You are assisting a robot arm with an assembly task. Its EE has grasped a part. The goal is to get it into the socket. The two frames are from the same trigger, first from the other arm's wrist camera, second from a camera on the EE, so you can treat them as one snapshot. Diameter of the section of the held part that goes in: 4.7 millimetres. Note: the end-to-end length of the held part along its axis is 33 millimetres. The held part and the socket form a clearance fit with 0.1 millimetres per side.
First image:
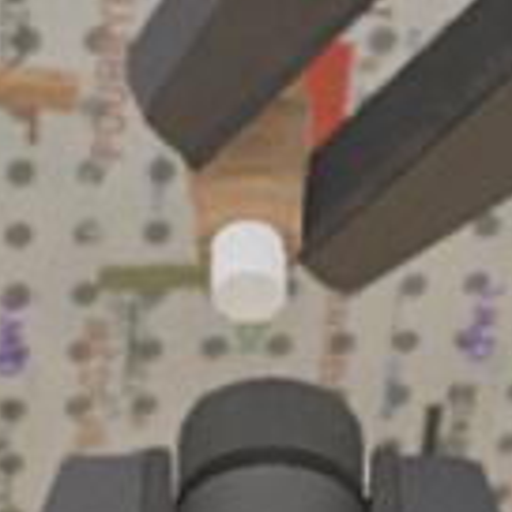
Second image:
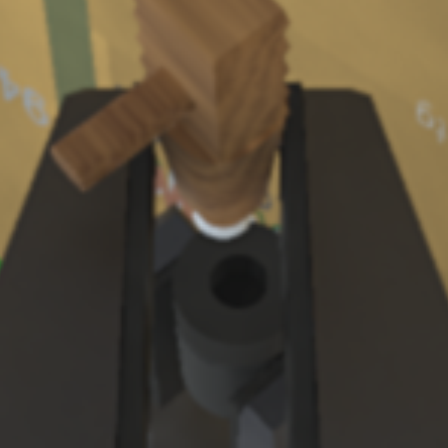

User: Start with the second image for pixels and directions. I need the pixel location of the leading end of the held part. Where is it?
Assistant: [223, 210]

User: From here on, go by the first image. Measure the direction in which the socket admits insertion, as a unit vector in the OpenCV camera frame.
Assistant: [0.00, 0.72, -0.70]

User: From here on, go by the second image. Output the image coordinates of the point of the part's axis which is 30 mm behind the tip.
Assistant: [210, 19]

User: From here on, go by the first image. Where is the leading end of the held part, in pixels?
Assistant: [248, 296]

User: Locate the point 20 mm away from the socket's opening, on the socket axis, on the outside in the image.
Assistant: [271, 232]

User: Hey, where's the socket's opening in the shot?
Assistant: [271, 443]

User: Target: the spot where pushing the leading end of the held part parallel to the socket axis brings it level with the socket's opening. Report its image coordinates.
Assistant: [247, 441]

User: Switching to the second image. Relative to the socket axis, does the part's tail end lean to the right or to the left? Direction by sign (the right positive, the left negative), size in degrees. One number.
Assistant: -1

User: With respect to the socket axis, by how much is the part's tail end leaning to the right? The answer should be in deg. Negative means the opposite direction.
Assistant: -1

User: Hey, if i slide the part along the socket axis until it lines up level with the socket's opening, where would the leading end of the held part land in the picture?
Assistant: [225, 271]

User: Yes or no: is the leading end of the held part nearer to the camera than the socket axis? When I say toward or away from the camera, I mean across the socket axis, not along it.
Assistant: no

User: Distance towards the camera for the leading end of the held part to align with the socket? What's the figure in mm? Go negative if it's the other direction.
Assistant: 1.0

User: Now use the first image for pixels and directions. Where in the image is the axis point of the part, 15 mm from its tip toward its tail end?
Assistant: [245, 154]

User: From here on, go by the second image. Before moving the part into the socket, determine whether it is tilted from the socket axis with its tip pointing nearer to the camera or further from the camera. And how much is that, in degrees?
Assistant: nearer, 1 degree

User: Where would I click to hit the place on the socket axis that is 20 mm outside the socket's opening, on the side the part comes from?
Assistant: [237, 187]

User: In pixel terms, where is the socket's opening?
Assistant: [238, 281]

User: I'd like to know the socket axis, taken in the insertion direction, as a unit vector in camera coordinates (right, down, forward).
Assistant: [0.04, 0.41, 0.91]

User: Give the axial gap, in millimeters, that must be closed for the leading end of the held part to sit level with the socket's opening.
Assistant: 13.2 mm

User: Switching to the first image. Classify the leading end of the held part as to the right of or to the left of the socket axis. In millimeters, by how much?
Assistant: left, 1.4 mm

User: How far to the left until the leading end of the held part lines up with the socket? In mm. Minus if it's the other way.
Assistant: -1.4
